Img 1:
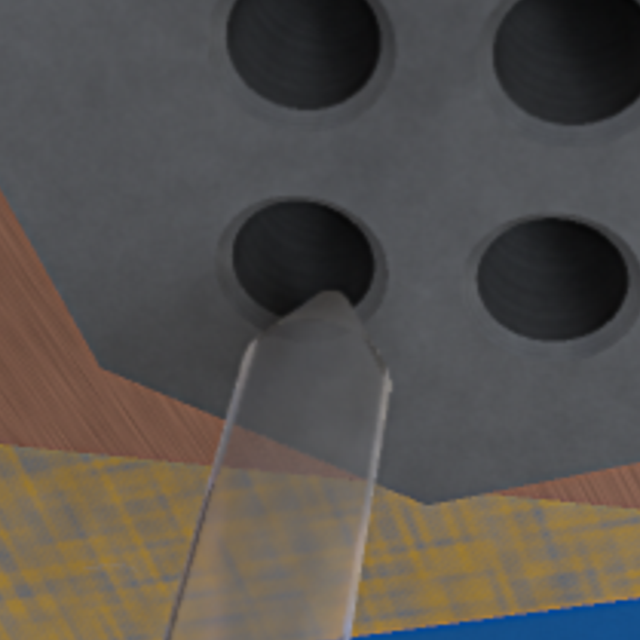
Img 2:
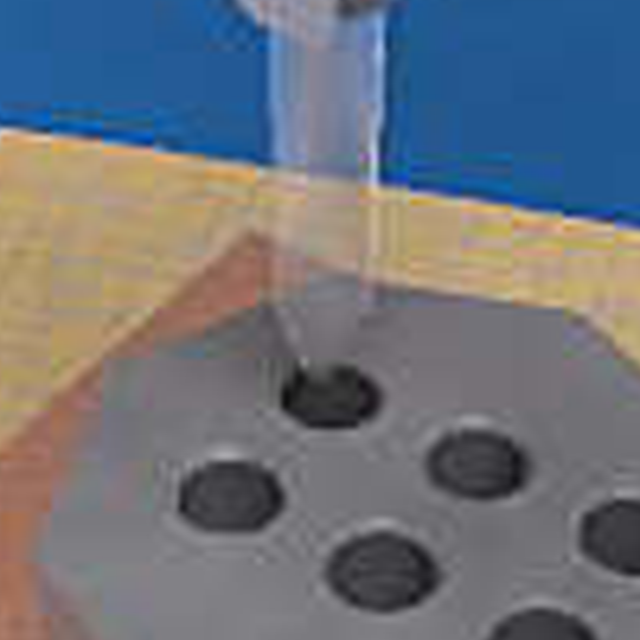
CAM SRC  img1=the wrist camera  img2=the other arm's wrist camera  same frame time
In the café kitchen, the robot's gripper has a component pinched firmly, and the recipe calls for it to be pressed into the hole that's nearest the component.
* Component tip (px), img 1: x=331, y=304

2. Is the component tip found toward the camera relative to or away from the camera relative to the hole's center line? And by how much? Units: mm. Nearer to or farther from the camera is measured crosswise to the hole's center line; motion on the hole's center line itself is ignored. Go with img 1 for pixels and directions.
Toward, 1.5 mm

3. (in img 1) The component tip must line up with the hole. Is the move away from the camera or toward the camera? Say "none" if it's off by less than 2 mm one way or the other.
none
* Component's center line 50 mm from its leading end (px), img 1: x=262, y=615
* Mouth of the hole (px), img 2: x=330, y=389
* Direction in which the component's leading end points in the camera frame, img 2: [-0.08, 0.70, 0.71]
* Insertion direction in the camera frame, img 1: [0.21, -0.55, 0.81]
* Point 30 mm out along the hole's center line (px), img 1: x=260, y=426
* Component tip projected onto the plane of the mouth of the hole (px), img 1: x=339, y=268

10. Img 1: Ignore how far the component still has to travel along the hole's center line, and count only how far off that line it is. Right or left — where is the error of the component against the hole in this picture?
Right
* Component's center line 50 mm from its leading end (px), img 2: x=325, y=123
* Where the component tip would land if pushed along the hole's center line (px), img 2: x=318, y=406
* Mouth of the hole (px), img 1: x=300, y=270
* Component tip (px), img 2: x=319, y=372
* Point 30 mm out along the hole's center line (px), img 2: x=334, y=250
